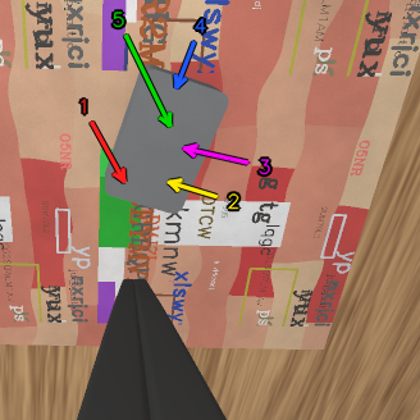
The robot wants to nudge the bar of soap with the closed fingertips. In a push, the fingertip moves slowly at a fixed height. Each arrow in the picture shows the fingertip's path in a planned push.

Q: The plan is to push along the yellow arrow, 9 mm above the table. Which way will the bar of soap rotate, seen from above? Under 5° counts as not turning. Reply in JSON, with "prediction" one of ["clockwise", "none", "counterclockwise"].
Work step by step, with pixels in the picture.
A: The push goes from [216, 196] to [169, 182].
In the picture, it goes mostly left.
The center of mass is at [161, 141].
The push's line passes below the center of mass.
Pushing left, below the center of mass, turns it clockwise.
Answer: {"prediction": "clockwise"}
